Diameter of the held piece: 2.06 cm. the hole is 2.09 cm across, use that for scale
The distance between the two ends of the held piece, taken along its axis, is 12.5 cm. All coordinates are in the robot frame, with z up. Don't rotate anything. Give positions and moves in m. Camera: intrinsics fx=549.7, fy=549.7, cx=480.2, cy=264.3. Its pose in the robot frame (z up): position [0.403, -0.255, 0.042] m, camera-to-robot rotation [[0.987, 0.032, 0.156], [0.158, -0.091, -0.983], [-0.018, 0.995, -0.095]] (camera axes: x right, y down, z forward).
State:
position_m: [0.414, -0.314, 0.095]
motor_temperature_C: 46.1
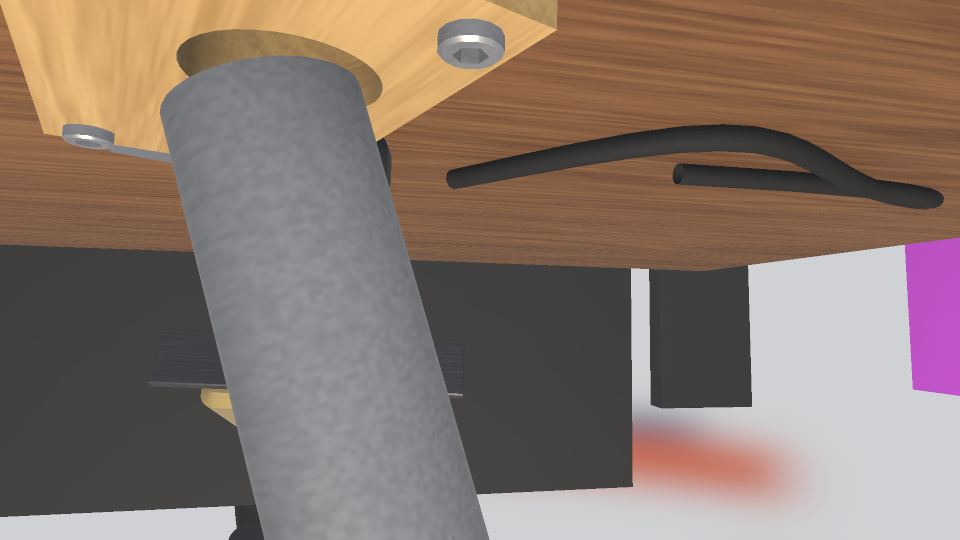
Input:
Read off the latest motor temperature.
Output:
46.1 C

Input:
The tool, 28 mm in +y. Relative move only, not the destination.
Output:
[0.000, 0.028, 0.000]
